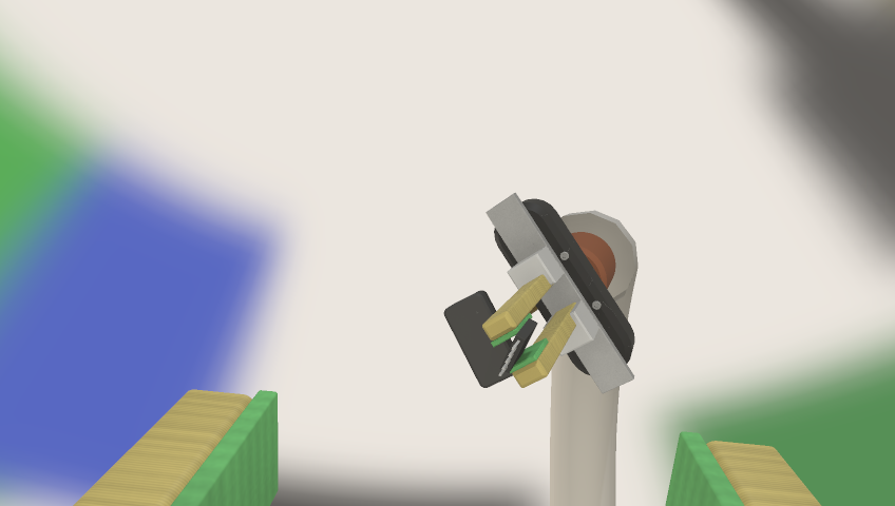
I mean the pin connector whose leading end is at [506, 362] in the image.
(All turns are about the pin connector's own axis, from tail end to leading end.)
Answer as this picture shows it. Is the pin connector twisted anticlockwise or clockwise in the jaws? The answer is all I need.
anticlockwise
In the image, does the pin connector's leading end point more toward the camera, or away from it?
toward
